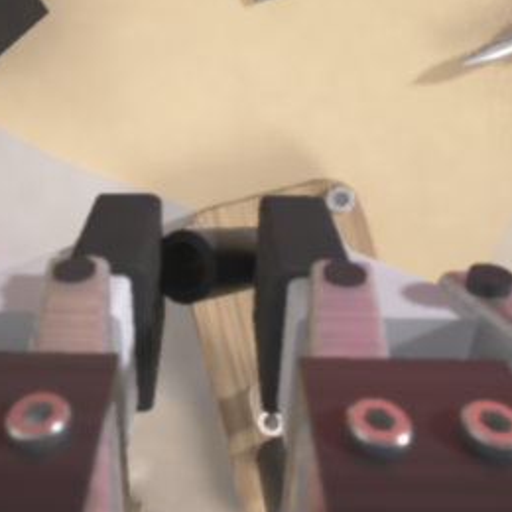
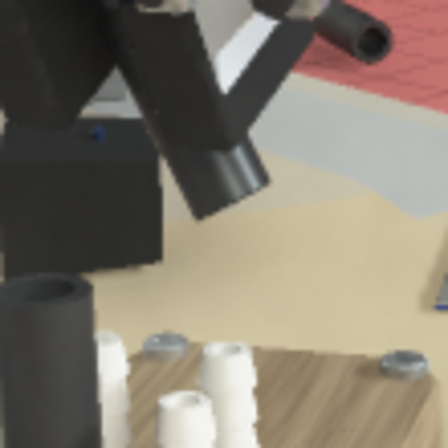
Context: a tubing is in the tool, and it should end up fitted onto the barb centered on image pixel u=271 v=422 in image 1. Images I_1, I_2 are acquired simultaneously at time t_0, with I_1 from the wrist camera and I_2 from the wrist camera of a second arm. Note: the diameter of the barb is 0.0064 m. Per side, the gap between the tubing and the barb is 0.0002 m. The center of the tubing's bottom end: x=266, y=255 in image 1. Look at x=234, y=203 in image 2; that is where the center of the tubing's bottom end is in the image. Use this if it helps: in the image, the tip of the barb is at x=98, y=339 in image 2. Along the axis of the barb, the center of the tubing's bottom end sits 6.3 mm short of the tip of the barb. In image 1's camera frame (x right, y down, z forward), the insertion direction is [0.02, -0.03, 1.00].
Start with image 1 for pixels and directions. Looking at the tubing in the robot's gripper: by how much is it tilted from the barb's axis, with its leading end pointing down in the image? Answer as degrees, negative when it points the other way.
0.4

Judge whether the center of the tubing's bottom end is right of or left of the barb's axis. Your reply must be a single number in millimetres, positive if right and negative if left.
-1.7

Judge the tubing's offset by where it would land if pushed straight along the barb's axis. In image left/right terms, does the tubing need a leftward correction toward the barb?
No

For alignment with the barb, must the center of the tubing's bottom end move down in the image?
yes
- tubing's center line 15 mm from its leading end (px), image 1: x=225, y=261
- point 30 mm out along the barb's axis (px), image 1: x=295, y=504
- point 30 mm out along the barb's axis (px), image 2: x=80, y=65
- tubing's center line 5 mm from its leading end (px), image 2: x=215, y=166
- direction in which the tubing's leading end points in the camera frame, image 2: [0.46, 0.89, 0.09]
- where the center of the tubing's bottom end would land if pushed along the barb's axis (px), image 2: x=236, y=253
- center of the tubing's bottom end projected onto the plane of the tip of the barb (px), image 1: x=262, y=252
